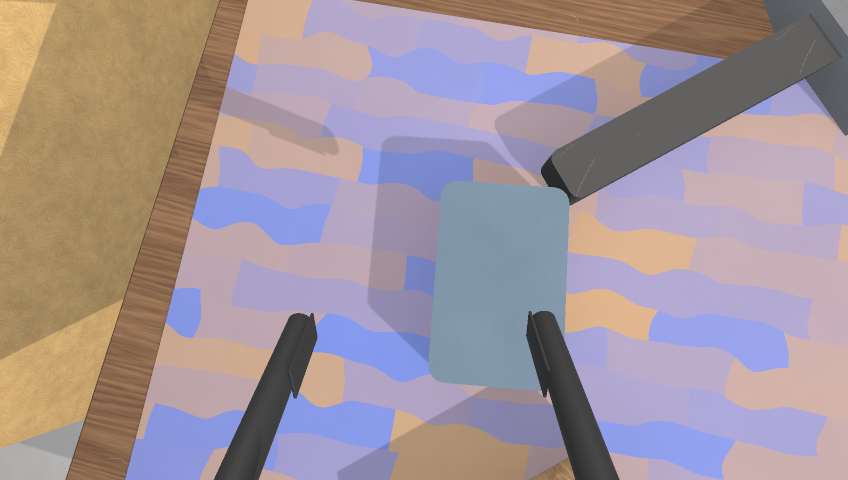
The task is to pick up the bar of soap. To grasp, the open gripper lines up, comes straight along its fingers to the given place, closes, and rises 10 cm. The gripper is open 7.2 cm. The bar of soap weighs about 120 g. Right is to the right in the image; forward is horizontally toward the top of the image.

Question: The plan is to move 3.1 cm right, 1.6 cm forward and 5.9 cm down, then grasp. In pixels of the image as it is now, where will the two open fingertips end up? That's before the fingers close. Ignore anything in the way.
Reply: [415, 283] and [566, 281]

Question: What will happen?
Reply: It's held firmly, and lifts cleanly.

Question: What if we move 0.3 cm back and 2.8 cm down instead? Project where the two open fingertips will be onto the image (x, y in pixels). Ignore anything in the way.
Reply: [334, 328] and [513, 326]

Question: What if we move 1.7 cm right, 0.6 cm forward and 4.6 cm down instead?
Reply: [381, 305] and [543, 303]

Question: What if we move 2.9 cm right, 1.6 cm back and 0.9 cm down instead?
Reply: [401, 369] and [604, 368]

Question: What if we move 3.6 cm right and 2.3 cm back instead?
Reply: [421, 394] and [640, 393]
